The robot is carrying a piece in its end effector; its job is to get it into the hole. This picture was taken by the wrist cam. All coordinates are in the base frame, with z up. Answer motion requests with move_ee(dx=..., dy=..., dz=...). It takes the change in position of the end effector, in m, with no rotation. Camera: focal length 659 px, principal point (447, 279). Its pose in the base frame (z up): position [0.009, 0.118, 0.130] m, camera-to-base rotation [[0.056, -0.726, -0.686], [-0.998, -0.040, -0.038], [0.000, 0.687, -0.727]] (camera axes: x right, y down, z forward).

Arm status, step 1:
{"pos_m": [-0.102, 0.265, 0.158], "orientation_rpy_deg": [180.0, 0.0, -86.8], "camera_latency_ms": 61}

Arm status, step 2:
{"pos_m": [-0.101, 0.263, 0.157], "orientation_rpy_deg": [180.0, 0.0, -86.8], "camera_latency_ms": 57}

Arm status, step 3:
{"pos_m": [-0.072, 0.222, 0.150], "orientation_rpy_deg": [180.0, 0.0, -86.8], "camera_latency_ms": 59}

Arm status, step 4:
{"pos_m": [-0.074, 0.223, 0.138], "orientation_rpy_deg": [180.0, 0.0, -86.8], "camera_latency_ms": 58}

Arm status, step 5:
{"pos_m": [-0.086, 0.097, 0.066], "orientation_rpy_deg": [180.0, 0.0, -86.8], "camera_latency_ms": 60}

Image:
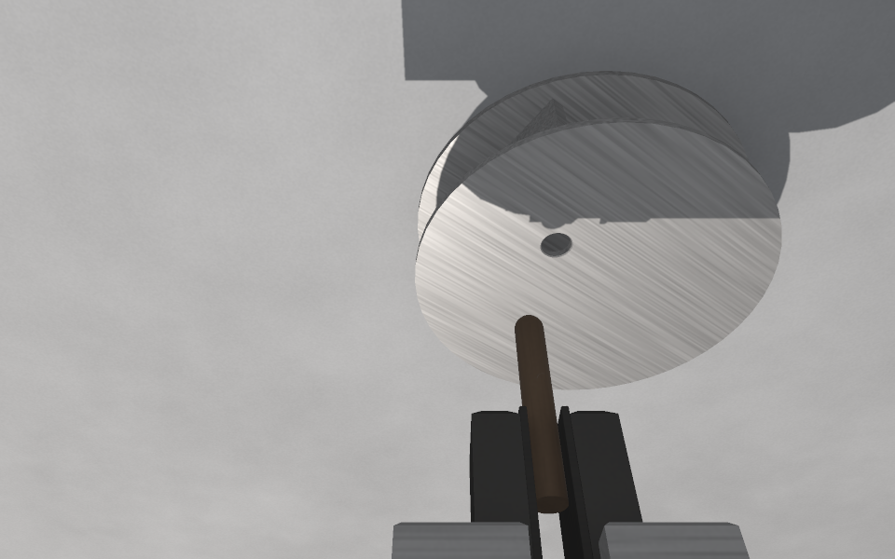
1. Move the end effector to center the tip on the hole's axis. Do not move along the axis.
move_ee(dx=0.002, dy=-0.008, dz=0.000)

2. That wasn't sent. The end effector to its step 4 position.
move_ee(dx=0.012, dy=0.126, dz=0.072)
